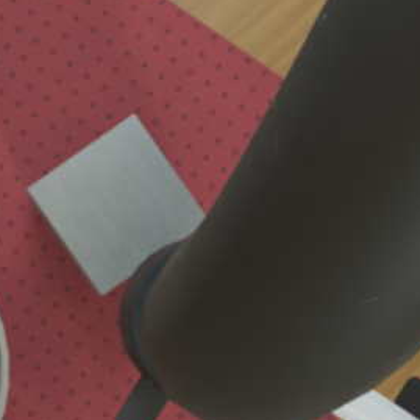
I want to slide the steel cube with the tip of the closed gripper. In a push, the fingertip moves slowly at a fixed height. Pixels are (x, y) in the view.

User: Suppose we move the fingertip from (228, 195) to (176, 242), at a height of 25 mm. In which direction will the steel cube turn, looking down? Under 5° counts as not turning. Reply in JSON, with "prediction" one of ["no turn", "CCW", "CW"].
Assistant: {"prediction": "CW"}
